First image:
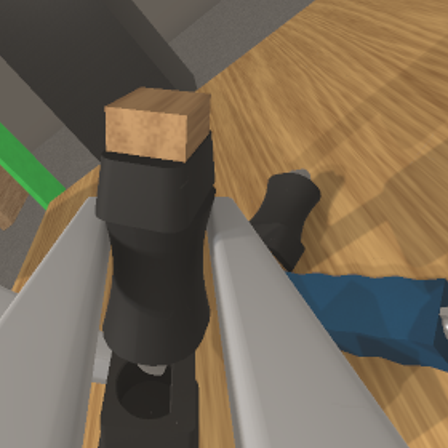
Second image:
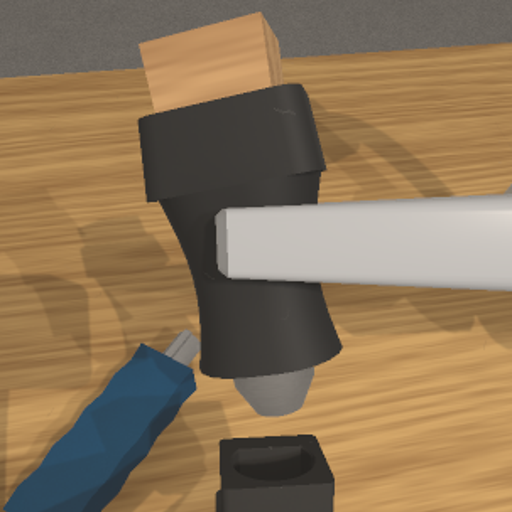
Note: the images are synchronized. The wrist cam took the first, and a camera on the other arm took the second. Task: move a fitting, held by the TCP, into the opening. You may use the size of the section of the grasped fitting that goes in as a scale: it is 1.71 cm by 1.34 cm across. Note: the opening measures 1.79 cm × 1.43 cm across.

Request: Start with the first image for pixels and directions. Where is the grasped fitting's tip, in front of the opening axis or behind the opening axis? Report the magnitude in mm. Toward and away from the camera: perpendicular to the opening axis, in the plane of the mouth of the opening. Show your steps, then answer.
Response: The first image: tip at [157, 358], opening at [150, 382]
The second image: tip at [279, 406], opening at [272, 459]
Let g be the gap along the axis, d the offset away from the first image's camera, and s the offset to the right in the first image
s ≈ 1.7 mm
In the first image it looks 5.3 mm out along the axis: 0.58 g + 0.82 d - 0.01 s = 5.3
In the second image it looks 11.4 mm out along the axis: 0.88 g - 0.09 d + 0.46 s = 11.4
Solving: g = 11.9 mm, d = -1.9 mm
Answer: 1.9 mm in front
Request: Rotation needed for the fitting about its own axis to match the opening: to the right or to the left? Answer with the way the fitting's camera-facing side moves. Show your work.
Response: Across its tip, its midline runs from [142, 353] to [172, 362]
Matched to the opening, that would run from [140, 357] to [173, 359]
So it's rolled about 16° to the left
Answer: Right
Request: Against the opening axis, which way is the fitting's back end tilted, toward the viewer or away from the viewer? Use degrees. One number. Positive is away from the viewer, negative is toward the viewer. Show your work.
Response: If it were straight, the fitting would be seen about 38° from end-on
It's seen about 47° from end-on
Its back end leans 47 - 38 = 9° away from the viewer, so its tip points toward the viewer
Answer: +9
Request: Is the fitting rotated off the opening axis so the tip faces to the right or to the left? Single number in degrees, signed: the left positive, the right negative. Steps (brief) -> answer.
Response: Tip at [157, 358]
50 mm back along its center line: [160, 171]
If it were straight, that would be at [157, 190]
The difference has a component of 3.0 px to the right
At about 4.62 px/mm, that's 3.0 / 4.62 = 0.6 mm
Its back end leans asin(0.6 / 50) = 1° that way, so its tip points to the left
Answer: +1
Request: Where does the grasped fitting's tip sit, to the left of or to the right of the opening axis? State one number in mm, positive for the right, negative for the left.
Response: +1.7
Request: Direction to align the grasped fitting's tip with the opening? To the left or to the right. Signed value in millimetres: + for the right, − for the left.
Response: -1.7
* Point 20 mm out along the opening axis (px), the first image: [150, 328]
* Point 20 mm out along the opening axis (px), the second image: [272, 373]
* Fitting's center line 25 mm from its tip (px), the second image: [258, 292]
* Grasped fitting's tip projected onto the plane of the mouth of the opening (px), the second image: [279, 454]
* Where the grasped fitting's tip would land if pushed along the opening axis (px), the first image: [157, 389]
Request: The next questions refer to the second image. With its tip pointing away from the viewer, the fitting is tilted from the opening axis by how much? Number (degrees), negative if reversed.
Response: +1
